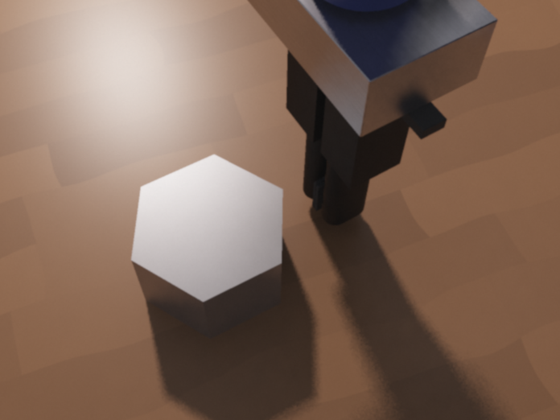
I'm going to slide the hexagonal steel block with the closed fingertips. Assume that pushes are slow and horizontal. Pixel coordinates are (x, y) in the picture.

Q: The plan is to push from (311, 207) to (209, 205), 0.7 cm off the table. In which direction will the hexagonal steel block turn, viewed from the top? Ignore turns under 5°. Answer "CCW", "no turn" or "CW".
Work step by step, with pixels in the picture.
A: In the picture, it goes mostly left.
The center of mass is at (212, 246). Projected to the push's height, it's at (214, 260).
The push's line passes above the center of mass.
Pushing left, above the center of mass, turns it counterclockwise.
Answer: CCW
